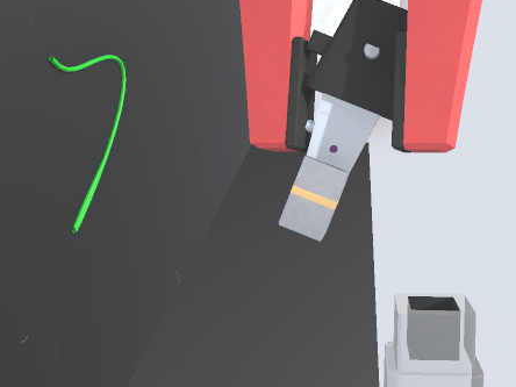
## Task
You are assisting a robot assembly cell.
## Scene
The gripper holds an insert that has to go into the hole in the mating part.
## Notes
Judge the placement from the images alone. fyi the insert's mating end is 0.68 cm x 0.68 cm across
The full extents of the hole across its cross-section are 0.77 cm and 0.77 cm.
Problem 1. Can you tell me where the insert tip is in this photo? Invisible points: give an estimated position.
[302, 229]
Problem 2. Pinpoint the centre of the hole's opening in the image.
[433, 303]
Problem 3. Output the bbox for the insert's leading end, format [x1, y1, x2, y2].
[277, 217, 325, 242]
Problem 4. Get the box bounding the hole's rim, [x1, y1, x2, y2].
[407, 296, 460, 310]
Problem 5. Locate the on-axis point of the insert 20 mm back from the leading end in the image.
[351, 106]
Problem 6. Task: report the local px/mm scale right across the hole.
6.2
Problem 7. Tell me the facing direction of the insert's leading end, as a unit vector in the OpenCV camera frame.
[-0.37, 0.93, 0.02]
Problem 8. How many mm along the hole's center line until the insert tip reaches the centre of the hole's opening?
12 mm
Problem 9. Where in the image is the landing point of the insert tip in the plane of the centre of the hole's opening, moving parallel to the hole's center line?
[300, 311]
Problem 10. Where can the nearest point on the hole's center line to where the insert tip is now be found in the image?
[434, 226]
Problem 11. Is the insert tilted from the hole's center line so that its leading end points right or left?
left
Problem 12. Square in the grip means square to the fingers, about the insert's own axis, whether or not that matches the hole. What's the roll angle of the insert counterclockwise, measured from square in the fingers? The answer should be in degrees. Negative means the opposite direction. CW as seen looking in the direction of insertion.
+21
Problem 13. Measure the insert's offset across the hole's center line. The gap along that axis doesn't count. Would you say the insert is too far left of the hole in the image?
Yes
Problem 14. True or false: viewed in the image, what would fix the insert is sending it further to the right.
True
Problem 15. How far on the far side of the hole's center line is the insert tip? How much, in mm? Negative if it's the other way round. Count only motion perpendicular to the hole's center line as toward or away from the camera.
-6
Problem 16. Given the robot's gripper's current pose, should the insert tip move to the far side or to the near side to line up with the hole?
far side
